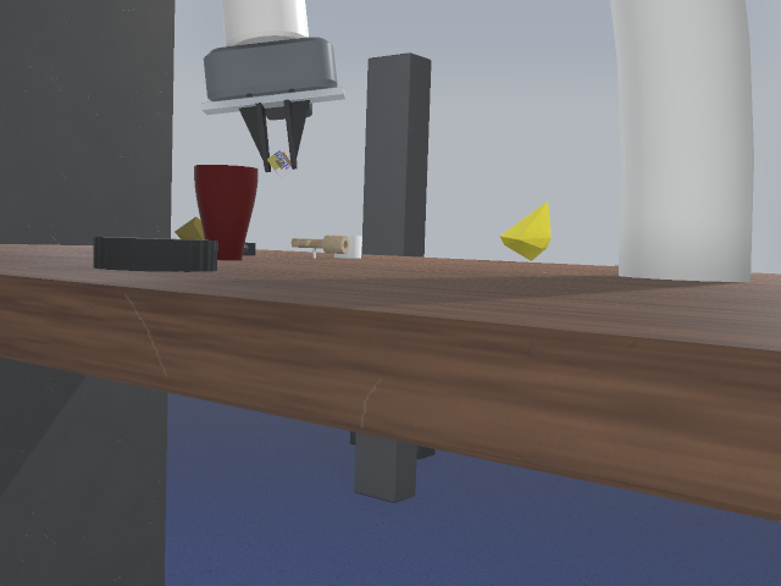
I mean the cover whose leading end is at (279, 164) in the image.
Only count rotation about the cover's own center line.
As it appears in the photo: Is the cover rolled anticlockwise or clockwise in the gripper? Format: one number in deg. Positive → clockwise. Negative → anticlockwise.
-29
